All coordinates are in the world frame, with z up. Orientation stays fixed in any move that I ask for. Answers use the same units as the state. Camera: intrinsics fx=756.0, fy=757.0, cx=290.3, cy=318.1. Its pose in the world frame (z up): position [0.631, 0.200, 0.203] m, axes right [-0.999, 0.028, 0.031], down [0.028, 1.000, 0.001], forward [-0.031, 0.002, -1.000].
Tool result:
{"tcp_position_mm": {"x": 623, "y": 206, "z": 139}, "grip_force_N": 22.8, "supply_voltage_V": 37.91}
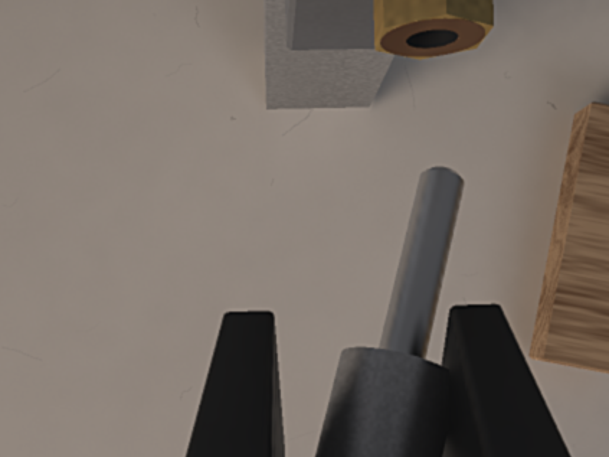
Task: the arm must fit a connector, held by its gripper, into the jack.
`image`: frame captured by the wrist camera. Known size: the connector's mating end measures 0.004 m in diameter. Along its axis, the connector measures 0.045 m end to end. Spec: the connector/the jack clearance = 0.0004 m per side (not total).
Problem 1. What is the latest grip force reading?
22.8 N
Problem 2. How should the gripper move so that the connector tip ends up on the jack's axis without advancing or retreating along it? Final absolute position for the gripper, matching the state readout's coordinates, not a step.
{"x": 623, "y": 206, "z": 138}
